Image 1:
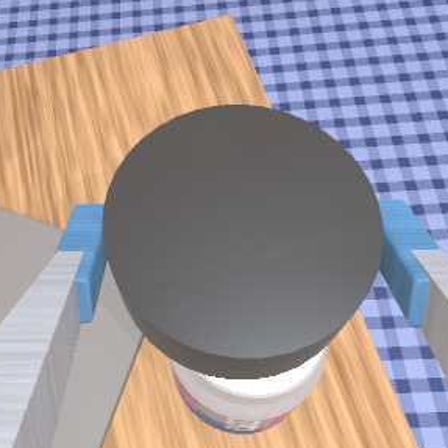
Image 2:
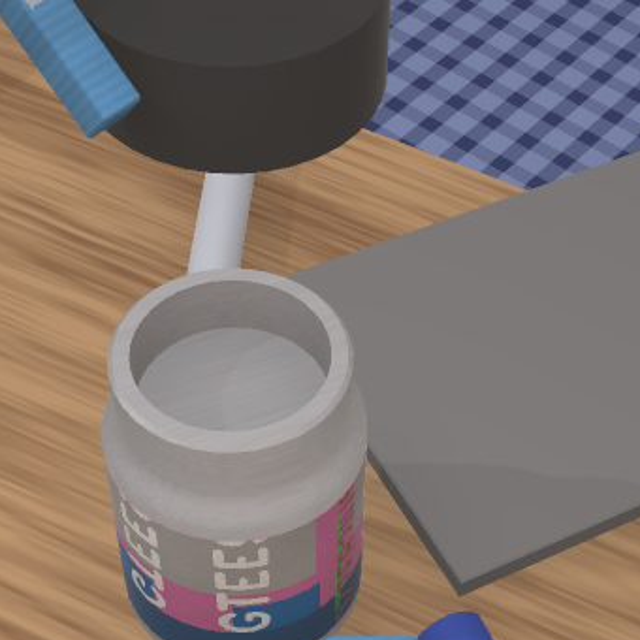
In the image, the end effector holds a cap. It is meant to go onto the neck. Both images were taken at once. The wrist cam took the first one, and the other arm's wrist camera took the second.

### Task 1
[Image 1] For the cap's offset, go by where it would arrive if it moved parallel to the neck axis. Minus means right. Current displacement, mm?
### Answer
7.6 mm
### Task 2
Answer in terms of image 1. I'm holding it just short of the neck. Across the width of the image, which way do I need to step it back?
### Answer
To the right.
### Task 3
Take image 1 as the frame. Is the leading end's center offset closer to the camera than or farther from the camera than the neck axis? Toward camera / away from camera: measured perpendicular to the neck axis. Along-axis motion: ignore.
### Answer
closer
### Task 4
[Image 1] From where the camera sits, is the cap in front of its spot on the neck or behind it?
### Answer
in front
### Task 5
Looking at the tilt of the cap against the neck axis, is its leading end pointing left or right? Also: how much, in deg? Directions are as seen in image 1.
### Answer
0°
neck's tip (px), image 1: [249, 315]
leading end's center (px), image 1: [232, 257]
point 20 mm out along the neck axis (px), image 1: [254, 297]
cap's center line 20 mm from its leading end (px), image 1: [237, 222]
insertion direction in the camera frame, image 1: [0.11, 0.49, 0.86]
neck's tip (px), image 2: [230, 353]
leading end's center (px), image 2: [234, 70]
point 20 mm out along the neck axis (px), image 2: [226, 286]
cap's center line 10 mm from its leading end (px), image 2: [232, 24]
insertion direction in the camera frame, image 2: [-0.05, 0.57, 0.82]
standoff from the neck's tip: 66.1 mm
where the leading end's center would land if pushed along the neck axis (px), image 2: [246, 320]
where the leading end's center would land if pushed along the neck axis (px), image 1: [223, 327]
